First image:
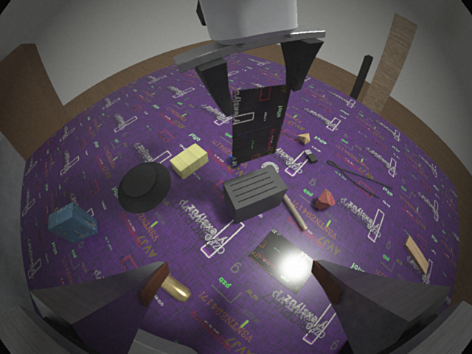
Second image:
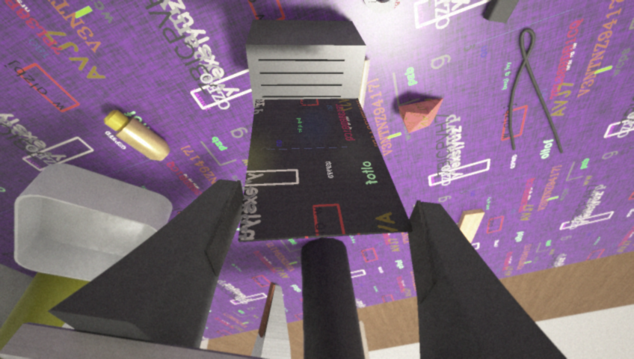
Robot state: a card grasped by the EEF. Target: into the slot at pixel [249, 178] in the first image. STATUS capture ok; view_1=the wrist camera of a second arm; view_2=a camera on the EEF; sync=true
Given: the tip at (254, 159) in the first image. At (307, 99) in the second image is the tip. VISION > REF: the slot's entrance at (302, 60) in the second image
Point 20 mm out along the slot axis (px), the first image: (250, 169)
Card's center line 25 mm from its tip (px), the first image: (257, 142)
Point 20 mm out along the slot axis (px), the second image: (303, 73)
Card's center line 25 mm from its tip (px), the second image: (311, 125)
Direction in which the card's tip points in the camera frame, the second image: [-0.09, -0.68, 0.72]
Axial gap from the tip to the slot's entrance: 43.0 mm
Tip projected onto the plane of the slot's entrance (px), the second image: (303, 66)
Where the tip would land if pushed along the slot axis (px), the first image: (251, 180)
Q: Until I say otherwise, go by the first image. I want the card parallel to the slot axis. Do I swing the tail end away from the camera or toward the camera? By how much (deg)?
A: 1° toward
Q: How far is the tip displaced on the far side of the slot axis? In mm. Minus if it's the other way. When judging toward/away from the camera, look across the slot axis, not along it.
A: -2.5
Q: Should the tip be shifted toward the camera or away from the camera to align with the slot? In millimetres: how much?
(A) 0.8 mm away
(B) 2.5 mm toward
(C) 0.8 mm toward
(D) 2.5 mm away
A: D
